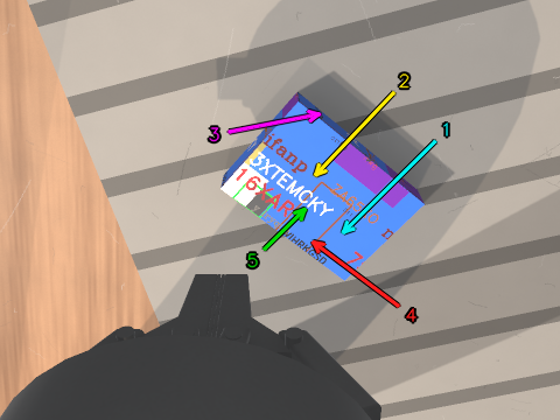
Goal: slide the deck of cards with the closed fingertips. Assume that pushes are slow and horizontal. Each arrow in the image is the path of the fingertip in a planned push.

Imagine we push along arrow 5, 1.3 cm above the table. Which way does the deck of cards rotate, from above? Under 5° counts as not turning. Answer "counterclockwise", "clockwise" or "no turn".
no turn
